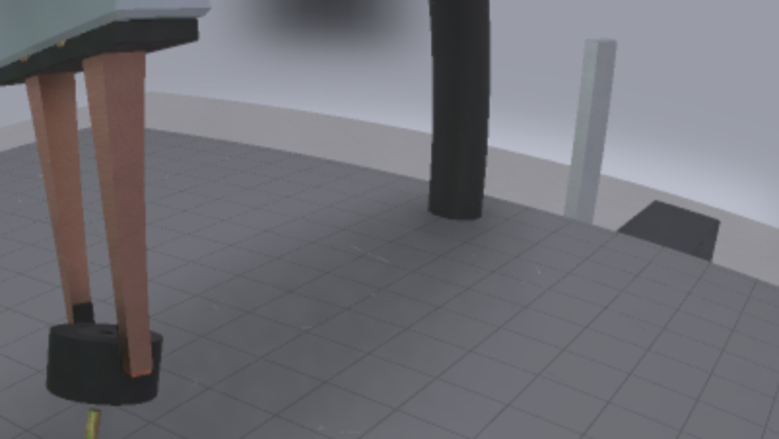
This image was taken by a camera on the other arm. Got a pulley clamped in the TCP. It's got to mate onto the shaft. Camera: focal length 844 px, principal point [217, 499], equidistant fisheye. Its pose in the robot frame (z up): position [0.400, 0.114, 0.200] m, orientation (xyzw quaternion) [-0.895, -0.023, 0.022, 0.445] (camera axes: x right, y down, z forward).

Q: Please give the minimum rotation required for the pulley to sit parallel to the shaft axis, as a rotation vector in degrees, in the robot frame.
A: [-1, 2, 0]
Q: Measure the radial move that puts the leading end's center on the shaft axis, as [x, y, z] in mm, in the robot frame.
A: [-0.9, -3.3, 1.3]
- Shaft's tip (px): [94, 409]
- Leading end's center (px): [101, 391]
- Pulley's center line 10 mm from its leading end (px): [103, 361]
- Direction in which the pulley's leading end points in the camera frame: [-0.11, 0.93, 0.34]
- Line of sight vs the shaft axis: 76 deg
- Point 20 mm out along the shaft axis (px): [101, 348]
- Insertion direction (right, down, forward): [-0.14, 0.94, 0.32]
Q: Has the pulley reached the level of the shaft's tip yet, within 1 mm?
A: No
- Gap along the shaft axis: 5.4 mm
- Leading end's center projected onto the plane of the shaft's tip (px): [99, 408]
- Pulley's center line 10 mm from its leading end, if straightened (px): [104, 361]
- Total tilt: 2 deg
